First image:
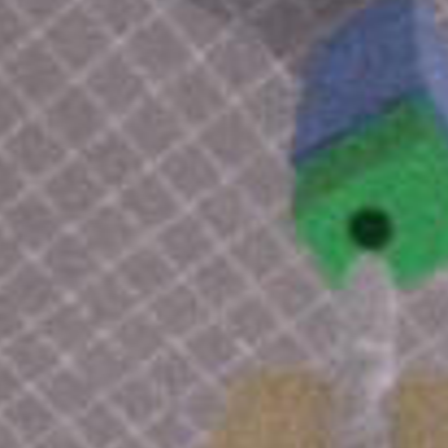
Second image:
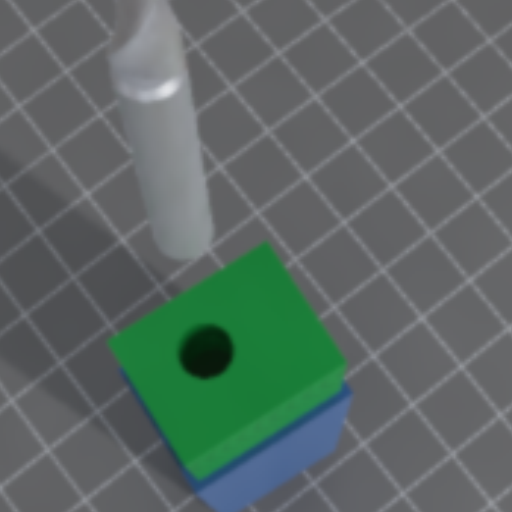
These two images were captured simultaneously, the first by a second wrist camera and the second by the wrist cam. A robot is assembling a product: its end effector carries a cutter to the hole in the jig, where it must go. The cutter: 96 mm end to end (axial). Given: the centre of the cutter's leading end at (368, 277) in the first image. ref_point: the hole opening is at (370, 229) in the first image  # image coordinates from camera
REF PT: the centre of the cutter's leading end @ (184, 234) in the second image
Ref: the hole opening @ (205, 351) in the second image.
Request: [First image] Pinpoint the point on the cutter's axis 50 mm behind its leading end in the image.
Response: (363, 391)

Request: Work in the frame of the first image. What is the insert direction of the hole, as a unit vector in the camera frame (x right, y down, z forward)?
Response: [0.01, -0.47, 0.88]

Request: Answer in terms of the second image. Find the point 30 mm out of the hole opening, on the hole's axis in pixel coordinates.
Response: (190, 312)

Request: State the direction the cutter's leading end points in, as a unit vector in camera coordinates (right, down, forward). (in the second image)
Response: [0.01, 0.31, 0.95]

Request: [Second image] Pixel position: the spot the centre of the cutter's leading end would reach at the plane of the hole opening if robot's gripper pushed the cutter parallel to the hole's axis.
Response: (204, 300)

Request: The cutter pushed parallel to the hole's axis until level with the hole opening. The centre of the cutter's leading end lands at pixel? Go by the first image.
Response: (370, 189)

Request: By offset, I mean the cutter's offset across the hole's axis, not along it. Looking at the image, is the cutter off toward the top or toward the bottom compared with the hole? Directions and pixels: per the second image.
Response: It's off toward the top of the image.

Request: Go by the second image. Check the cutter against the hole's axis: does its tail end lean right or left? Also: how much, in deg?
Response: 0 degrees

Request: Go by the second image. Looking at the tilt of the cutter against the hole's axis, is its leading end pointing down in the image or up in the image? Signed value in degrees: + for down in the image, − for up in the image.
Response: 8

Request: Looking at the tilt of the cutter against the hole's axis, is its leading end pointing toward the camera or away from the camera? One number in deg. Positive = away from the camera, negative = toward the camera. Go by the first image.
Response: 8

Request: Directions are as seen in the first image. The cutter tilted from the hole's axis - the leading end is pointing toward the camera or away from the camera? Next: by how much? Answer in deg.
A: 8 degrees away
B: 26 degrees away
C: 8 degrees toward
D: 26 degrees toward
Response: A
